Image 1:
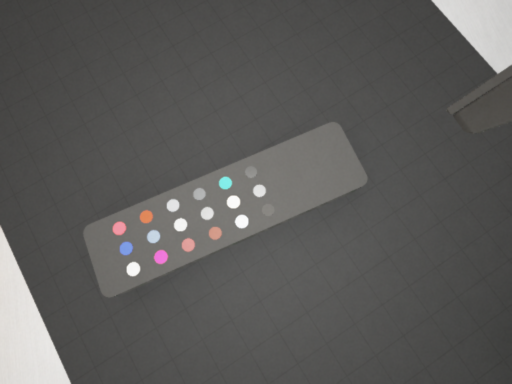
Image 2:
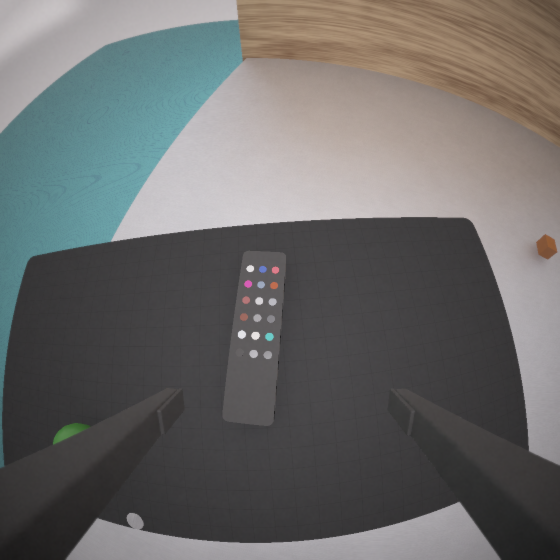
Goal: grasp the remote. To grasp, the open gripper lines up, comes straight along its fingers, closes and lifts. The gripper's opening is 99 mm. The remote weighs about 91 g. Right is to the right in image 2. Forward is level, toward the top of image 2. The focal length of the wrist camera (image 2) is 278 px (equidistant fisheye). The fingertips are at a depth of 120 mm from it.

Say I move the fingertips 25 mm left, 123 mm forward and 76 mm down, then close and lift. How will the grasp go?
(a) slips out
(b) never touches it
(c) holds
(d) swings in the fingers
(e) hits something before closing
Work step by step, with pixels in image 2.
Open fingertips: (201, 256) and (312, 255)
Their height above the table: 40 mm
Way in: clear.
Between the pads: nothing. They close 23 mm short of it.
Answer: b

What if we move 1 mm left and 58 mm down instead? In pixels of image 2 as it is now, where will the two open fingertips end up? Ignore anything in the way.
(211, 400) and (357, 401)

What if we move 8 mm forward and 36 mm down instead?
(204, 388) and (367, 388)

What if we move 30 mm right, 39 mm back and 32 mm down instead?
(252, 466) and (417, 455)

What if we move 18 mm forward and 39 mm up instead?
(151, 348) and (420, 348)

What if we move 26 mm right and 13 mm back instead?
(234, 428) and (435, 416)

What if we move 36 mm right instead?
(256, 403) and (449, 390)

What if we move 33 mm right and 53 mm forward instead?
(253, 298) and (431, 296)

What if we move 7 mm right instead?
(196, 400) and (400, 397)
